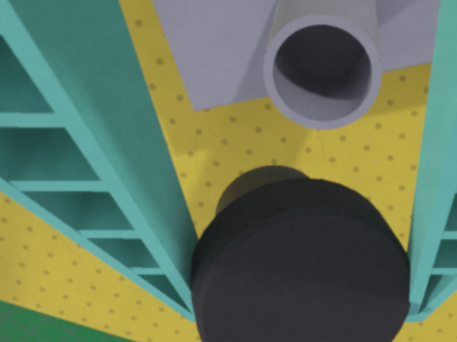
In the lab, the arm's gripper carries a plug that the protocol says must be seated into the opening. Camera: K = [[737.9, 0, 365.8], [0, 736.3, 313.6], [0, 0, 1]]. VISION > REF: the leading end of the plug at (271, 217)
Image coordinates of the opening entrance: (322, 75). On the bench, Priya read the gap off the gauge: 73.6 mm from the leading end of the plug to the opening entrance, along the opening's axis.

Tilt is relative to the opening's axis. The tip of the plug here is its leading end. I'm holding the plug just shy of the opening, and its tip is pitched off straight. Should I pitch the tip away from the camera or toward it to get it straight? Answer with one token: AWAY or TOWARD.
TOWARD
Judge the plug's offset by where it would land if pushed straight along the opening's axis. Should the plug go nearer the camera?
Yes
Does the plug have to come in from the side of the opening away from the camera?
Yes
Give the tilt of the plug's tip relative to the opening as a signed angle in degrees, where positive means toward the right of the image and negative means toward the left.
-15°
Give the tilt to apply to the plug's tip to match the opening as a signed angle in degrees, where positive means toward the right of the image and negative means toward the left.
+15°
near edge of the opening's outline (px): (328, 25)
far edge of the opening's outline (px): (316, 120)
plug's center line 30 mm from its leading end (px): (304, 294)
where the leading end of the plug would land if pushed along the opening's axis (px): (291, 79)
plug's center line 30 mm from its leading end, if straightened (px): (257, 306)
